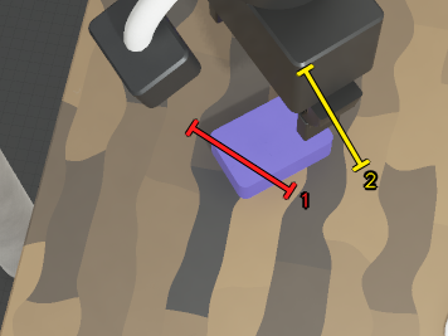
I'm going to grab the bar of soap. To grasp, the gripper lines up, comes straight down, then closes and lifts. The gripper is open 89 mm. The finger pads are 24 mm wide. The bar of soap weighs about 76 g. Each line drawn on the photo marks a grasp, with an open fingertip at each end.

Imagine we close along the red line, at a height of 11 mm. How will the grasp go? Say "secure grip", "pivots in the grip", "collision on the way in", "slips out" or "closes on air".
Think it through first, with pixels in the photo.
Open fingertips: (192, 127) and (290, 190)
Way in: clear.
The fingers overlap it by 12 mm from their tips.
Width at the pads: 61 mm
Once gripped, the pads press on it about 15° from head-on.
Weight: about 76 g
Center of mass: (271, 143), 25 mm horizontally from the middle of where it's gripped
The pads can hold that.
Answer: secure grip
